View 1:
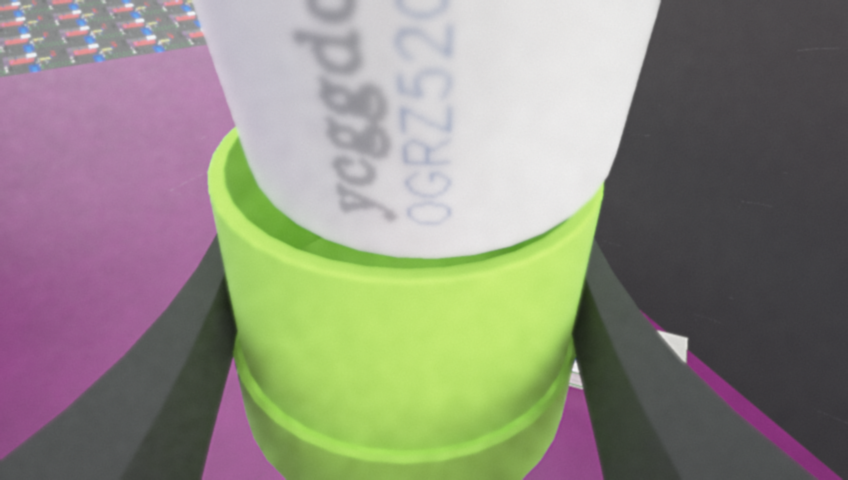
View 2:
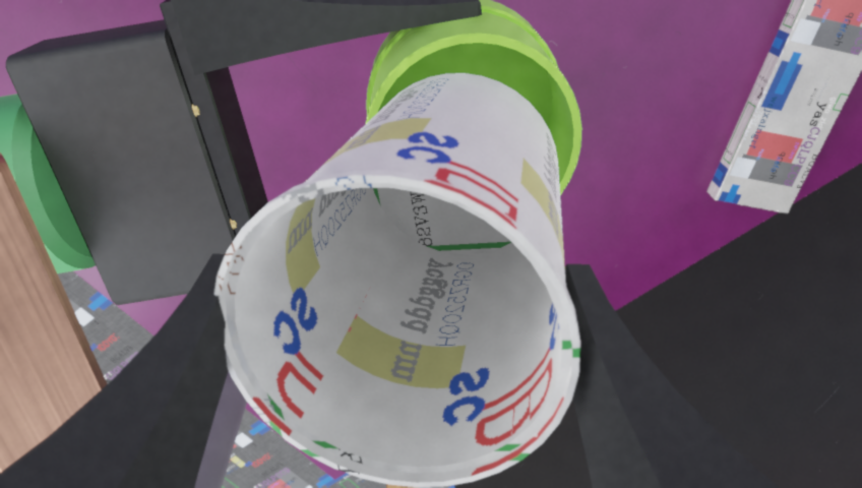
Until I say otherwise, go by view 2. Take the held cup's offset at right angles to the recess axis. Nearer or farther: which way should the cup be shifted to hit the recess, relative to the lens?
Nearer
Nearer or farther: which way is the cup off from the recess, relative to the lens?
Farther
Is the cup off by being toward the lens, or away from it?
Away from the lens, 2.7 mm.
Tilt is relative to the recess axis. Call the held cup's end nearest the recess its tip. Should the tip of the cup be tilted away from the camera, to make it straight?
No
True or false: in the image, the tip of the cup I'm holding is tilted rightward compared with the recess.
True
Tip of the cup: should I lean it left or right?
Left.
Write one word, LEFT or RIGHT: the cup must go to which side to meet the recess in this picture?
RIGHT
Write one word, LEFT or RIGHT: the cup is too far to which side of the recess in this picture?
LEFT
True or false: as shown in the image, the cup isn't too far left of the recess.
False
